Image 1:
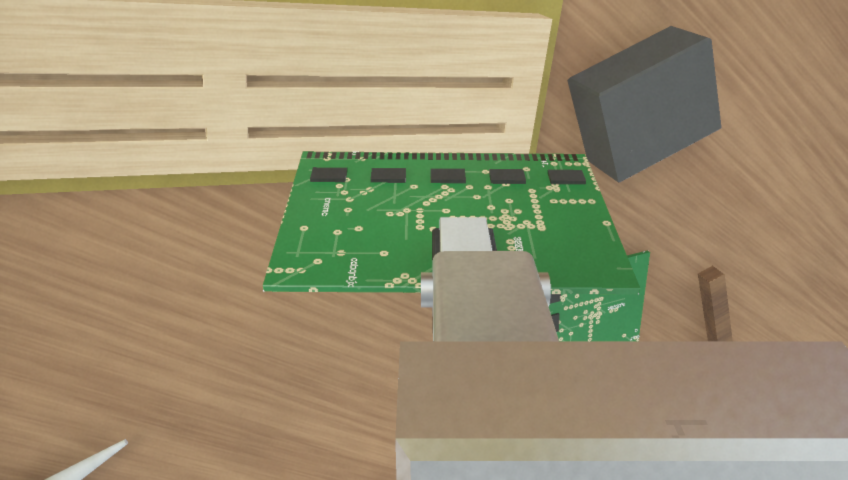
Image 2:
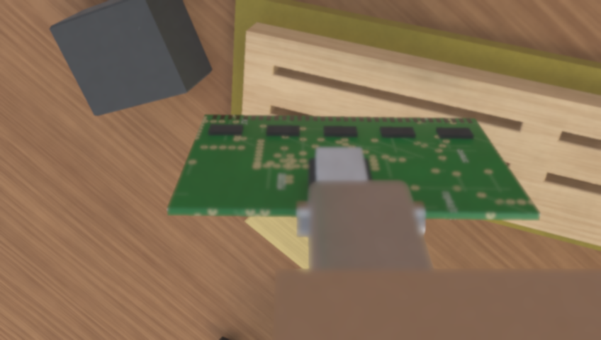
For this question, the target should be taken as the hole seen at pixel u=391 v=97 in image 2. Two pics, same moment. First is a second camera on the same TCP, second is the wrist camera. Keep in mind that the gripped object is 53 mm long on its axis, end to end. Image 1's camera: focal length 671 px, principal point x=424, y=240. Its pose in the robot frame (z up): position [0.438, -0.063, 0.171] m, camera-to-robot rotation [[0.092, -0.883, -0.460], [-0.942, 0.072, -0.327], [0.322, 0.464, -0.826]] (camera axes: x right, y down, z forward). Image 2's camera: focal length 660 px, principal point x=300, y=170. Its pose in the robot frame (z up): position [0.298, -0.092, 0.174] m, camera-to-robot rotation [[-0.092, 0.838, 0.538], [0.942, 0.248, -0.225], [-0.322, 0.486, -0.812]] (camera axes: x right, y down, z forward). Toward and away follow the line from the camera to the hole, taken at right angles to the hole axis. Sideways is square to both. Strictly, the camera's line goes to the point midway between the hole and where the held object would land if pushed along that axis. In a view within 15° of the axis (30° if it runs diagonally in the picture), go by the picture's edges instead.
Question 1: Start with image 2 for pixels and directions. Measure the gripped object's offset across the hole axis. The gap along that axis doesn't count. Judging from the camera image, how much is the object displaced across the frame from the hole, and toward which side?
9 mm toward the left
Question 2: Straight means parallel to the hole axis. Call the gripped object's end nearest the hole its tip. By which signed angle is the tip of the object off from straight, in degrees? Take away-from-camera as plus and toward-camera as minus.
+14°
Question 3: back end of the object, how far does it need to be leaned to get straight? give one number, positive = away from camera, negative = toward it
+14°
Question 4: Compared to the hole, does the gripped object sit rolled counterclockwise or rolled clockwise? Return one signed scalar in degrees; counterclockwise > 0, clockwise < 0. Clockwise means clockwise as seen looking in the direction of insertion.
6
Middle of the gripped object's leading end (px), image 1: x=444, y=154
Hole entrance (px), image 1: x=385, y=130
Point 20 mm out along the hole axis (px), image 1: x=407, y=157
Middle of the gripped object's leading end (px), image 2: x=339, y=118
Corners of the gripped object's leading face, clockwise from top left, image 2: x=210, y=114, x=469, y=117, x=468, y=123, x=210, y=119
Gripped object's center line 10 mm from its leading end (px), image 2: x=341, y=132
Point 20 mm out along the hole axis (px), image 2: x=375, y=128
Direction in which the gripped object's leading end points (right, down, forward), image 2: [0.00, -0.41, 0.91]
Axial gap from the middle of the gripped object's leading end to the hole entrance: 19 mm
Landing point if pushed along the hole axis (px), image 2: x=358, y=90
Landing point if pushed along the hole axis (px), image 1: x=419, y=129
